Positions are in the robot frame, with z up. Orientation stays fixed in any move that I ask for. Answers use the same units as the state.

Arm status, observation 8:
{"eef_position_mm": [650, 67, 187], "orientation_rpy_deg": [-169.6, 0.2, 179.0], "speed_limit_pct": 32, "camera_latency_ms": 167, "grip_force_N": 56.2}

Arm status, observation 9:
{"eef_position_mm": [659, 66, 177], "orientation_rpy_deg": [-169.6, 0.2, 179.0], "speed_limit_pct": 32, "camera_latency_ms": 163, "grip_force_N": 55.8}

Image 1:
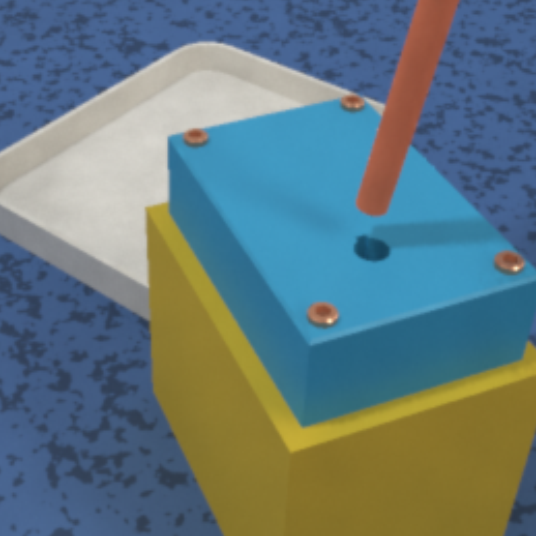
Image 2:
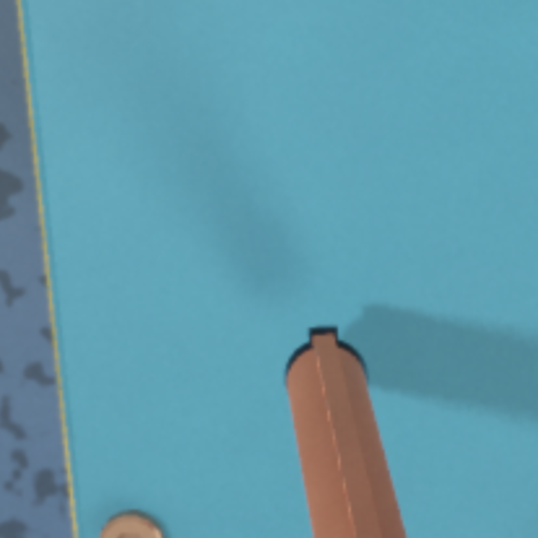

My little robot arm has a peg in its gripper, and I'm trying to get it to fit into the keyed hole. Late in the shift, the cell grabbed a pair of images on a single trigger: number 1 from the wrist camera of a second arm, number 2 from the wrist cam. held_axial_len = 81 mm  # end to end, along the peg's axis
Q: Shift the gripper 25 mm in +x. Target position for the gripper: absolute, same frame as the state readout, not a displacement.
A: [684, 66, 177]
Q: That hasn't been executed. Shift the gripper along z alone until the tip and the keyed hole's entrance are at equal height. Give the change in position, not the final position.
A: [0, 0, -9]
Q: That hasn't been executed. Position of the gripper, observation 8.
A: [650, 67, 187]
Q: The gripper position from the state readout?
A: [659, 66, 177]
